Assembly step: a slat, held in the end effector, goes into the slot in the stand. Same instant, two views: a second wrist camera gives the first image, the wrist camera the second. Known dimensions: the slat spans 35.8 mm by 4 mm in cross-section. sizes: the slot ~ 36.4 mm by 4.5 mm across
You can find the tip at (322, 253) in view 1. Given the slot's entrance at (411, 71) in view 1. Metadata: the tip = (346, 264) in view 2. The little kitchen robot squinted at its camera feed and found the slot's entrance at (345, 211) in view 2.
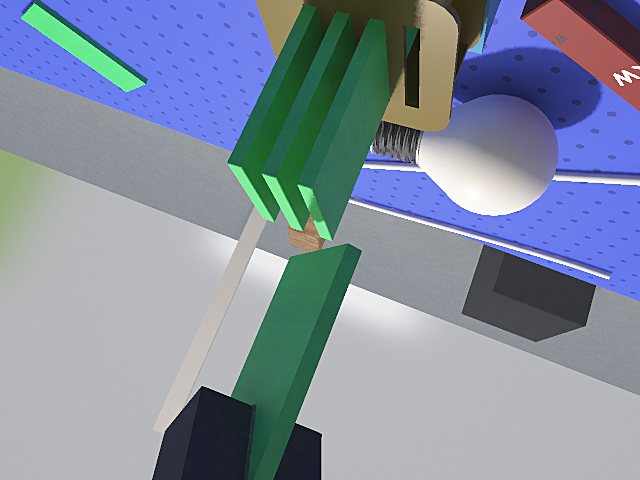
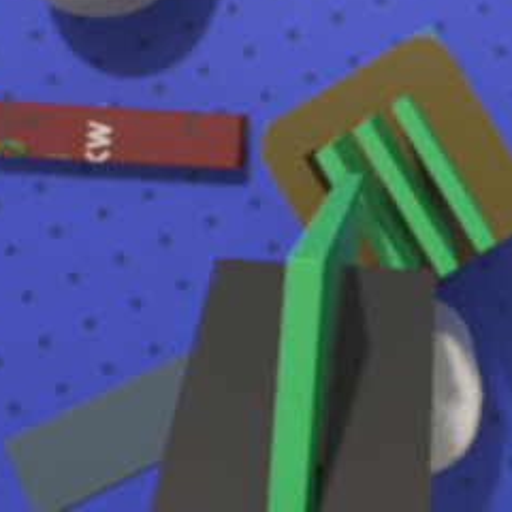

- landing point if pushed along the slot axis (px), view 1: (401, 60)
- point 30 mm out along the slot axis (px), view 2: (335, 230)
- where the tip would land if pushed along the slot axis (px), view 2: (361, 216)

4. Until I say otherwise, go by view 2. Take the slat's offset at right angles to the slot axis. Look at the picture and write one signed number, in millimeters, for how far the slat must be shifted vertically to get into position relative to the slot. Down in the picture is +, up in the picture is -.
-1.4 mm

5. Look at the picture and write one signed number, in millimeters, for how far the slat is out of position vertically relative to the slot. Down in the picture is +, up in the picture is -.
+1.4 mm
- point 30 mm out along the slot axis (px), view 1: (375, 161)
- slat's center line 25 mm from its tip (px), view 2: (335, 295)

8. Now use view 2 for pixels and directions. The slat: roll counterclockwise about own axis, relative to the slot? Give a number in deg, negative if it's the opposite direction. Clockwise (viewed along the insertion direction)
-35.2

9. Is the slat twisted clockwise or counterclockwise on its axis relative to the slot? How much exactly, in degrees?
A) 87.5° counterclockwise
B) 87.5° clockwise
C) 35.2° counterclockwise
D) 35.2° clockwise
D

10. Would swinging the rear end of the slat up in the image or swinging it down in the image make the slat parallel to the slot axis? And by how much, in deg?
0.0°
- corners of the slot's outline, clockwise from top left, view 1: (403, 25), (420, 28), (418, 108), (405, 105)
